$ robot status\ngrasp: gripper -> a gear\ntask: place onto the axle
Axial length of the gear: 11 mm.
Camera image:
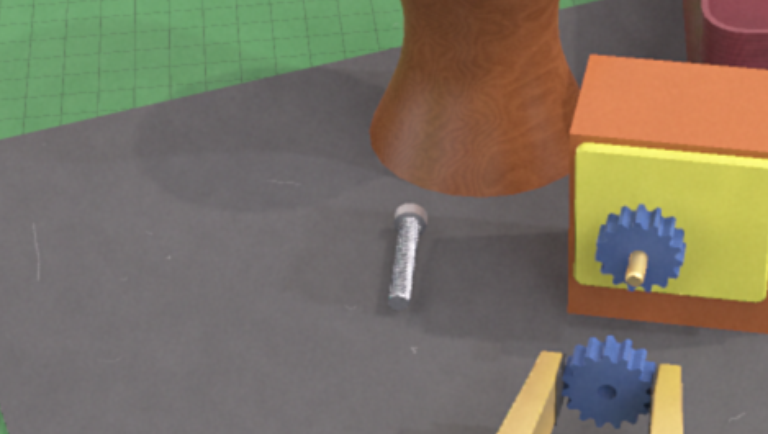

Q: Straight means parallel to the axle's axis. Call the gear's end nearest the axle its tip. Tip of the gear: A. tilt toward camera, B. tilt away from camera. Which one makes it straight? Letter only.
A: A
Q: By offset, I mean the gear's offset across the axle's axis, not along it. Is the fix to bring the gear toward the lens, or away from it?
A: Toward the lens, 13.1 mm.
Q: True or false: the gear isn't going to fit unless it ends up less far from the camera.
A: True
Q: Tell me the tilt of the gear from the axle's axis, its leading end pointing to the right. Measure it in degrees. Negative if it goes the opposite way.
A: +1
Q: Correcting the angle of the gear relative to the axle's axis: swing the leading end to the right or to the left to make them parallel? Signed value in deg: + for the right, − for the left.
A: -1
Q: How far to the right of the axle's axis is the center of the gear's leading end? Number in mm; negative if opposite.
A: -1.5
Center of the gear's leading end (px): (611, 372)
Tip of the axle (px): (634, 280)
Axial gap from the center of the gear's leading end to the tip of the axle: 33.1 mm
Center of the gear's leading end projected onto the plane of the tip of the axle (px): (624, 308)
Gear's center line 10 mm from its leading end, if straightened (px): (607, 392)
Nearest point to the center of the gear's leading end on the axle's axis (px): (621, 344)
